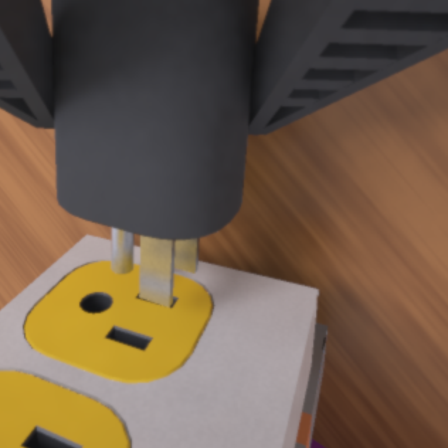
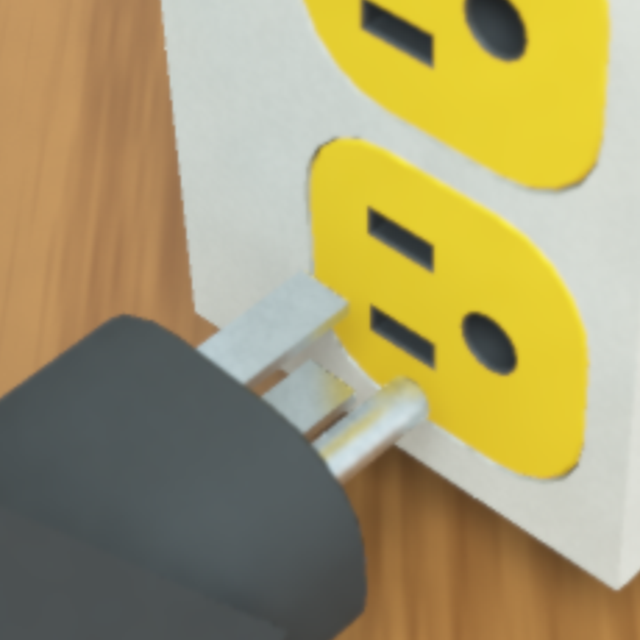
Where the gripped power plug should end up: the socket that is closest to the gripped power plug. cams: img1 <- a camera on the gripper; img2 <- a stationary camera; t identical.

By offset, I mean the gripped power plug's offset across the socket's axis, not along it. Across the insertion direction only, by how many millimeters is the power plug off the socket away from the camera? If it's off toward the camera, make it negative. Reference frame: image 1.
+2 mm

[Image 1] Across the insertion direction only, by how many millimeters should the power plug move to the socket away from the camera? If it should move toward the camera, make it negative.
-2 mm

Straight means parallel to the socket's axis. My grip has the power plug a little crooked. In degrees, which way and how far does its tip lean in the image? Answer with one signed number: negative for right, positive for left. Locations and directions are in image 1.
3°

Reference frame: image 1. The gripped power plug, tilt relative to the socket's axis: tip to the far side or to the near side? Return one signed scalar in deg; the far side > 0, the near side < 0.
-2
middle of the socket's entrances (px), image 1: (121, 309)
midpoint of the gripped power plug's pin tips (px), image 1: (147, 277)
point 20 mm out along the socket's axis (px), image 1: (116, 222)
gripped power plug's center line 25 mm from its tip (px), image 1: (150, 162)
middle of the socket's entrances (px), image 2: (441, 314)
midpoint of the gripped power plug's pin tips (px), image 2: (370, 362)
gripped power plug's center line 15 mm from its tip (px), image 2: (255, 452)
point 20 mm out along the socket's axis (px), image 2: (293, 430)
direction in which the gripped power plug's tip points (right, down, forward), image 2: [0.69, -0.57, 0.44]
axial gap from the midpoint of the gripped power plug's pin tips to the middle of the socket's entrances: 6 mm
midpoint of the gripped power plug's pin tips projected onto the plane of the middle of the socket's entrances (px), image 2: (411, 329)
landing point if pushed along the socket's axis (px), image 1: (148, 301)
